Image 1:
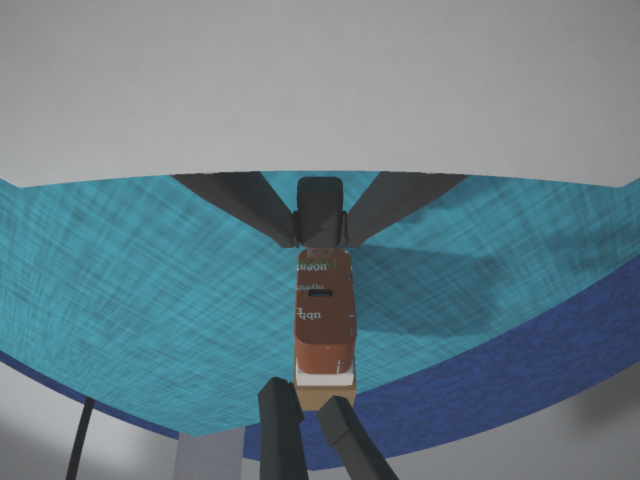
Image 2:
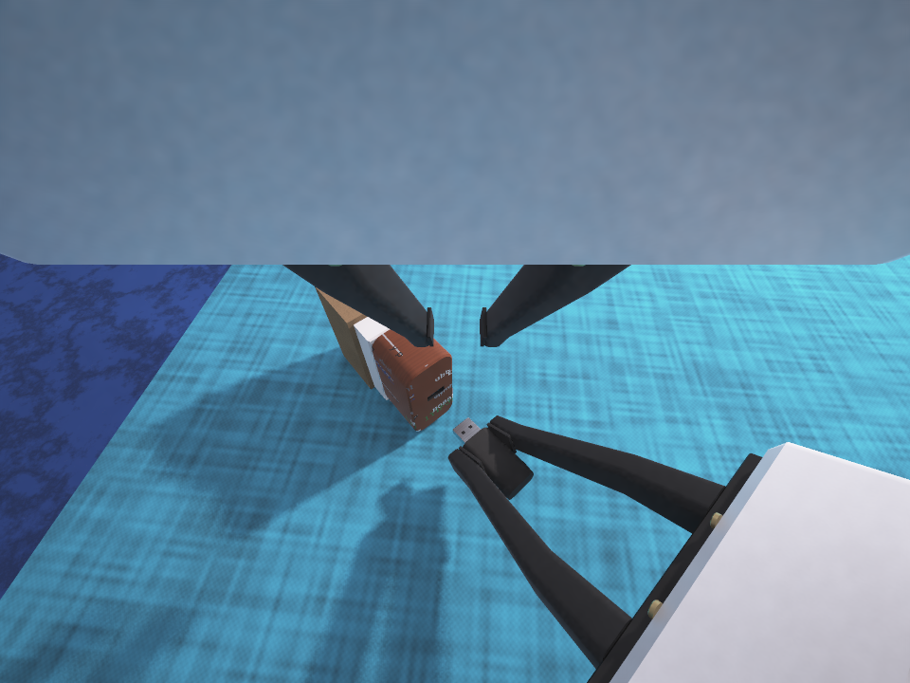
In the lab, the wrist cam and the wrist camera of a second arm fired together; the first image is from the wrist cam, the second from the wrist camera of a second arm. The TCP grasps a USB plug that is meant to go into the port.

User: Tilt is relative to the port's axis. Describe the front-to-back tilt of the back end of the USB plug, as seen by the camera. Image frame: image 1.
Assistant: Leaning toward the camera
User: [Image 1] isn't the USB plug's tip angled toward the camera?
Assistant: no
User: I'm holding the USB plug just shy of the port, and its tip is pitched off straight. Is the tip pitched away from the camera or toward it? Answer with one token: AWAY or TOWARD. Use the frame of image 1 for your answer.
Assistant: AWAY
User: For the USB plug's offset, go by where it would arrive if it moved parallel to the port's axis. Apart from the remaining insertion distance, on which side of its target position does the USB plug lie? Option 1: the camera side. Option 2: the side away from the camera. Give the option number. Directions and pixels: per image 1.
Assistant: 2
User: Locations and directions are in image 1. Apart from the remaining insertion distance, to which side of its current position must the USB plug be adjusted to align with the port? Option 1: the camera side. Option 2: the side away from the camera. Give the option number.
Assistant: 1
